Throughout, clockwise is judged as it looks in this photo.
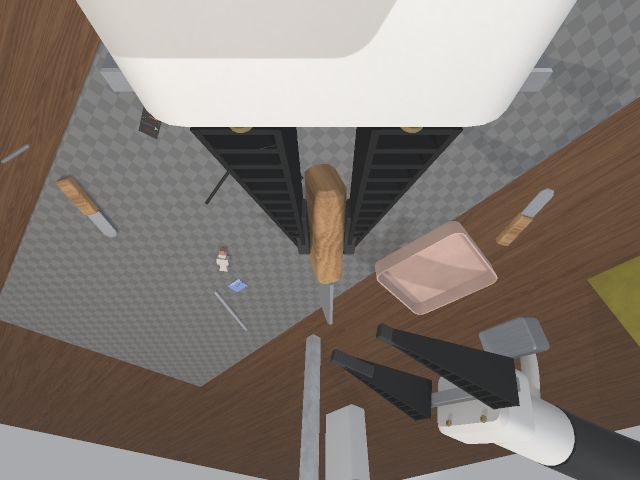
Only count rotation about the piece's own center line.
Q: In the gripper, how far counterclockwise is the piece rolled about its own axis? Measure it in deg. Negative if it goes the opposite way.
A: 18

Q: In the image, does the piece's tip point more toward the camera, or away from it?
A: away
